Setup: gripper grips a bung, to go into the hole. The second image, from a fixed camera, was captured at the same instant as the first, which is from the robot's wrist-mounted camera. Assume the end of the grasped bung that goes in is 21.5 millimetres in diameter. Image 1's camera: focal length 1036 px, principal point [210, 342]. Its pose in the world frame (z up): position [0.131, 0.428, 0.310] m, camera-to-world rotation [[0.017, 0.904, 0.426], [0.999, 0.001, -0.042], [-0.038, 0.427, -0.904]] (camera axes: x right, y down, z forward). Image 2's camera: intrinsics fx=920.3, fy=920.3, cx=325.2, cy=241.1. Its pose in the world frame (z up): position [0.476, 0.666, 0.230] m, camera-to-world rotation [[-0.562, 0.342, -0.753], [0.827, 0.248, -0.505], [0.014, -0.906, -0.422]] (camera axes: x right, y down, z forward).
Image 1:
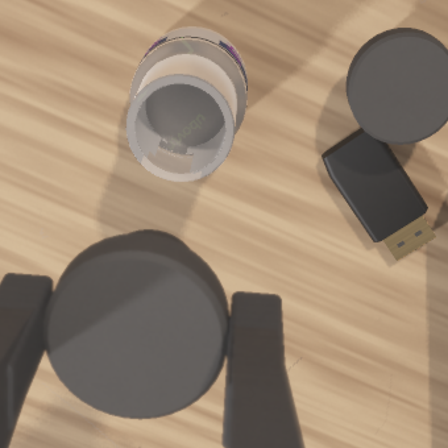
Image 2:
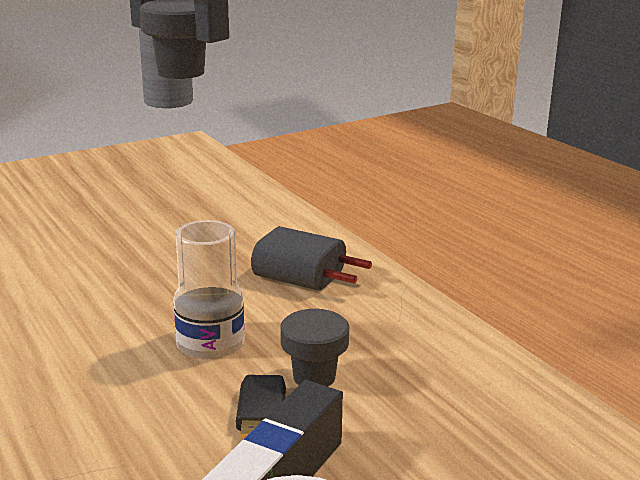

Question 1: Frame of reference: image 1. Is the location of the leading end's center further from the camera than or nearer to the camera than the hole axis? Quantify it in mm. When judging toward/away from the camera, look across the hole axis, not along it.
Further, 9 mm
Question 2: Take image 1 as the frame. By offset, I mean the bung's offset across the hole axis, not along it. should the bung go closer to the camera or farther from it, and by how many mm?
closer to the camera, 9 mm
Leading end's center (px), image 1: [150, 277]
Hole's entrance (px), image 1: [180, 129]
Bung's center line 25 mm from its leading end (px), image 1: [136, 334]
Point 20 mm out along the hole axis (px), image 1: [174, 150]
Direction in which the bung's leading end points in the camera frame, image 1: [0.04, -0.43, 0.90]
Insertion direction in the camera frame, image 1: [0.04, -0.43, 0.90]
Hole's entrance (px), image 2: [205, 231]
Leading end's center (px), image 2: [181, 72]
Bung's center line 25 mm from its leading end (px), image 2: [177, 11]
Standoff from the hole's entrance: 75 mm
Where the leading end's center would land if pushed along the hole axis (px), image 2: [190, 238]
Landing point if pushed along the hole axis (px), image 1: [177, 166]
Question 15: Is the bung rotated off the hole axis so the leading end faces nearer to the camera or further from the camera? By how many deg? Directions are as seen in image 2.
0°
